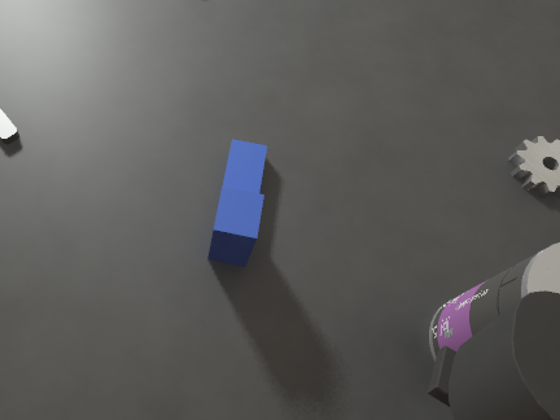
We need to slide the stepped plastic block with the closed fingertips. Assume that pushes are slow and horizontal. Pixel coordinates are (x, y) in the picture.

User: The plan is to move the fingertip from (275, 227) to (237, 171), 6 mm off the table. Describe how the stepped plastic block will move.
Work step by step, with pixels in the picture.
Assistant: In the picture, it goes mostly up.
The center of mass is at (237, 211). Projected to the push's height, it's at (234, 220).
The push's line passes right of the center of mass.
Pushing up, right of the center of mass, turns it counterclockwise.
Answer: It slides, and turns counterclockwise by about 30° (seen from above).
